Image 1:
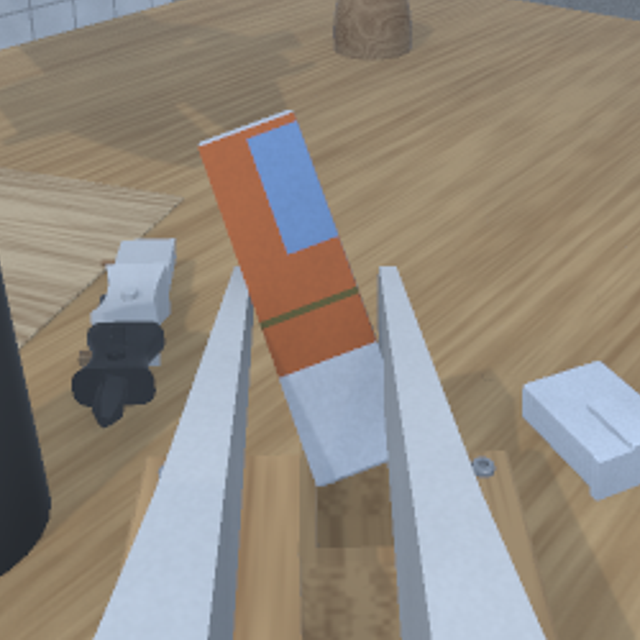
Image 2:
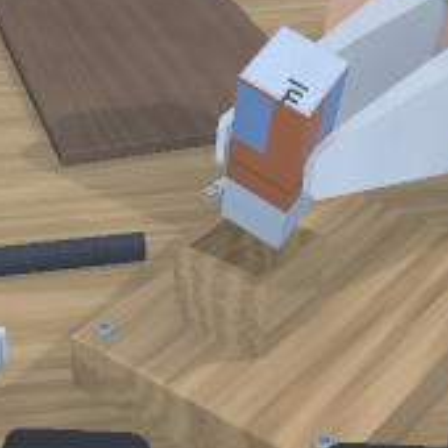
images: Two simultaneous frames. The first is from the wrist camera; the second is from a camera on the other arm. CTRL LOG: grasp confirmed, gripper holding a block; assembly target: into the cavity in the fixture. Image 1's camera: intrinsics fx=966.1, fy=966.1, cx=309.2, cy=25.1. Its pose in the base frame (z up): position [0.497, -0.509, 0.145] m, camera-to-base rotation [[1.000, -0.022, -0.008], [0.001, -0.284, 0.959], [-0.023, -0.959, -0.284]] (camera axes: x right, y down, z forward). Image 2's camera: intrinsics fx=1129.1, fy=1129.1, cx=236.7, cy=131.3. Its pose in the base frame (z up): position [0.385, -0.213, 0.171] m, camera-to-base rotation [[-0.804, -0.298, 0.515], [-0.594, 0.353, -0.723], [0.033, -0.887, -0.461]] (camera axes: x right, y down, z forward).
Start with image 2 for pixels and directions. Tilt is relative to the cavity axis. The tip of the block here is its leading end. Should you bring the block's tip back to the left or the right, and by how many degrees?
The right, 4°
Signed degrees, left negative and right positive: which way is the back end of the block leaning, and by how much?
+4°
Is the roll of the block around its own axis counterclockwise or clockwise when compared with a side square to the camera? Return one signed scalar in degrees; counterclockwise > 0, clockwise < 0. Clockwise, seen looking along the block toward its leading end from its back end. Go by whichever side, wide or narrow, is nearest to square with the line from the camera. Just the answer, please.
-23
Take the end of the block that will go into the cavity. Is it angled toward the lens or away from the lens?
Away from the lens
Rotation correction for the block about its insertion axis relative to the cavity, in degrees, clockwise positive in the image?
+4
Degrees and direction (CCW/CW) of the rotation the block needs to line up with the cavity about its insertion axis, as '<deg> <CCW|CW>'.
4 CW
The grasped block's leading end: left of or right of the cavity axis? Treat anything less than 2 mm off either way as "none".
right
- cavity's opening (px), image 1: [382, 493]
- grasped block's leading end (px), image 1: [364, 453]
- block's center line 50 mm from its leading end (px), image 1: [250, 134]
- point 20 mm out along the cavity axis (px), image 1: [382, 381]
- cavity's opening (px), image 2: [250, 241]
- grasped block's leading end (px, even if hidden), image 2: [267, 208]
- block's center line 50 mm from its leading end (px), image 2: [294, 72]
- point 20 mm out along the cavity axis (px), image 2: [254, 163]
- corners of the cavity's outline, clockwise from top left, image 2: [186, 245], [241, 208], [314, 238], [261, 278]
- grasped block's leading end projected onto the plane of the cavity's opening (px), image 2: [265, 242]
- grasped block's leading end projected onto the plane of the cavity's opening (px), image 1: [364, 502]
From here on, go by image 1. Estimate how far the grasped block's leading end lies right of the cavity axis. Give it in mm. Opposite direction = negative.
-3
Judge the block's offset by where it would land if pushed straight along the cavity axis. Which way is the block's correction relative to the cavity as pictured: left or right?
Right
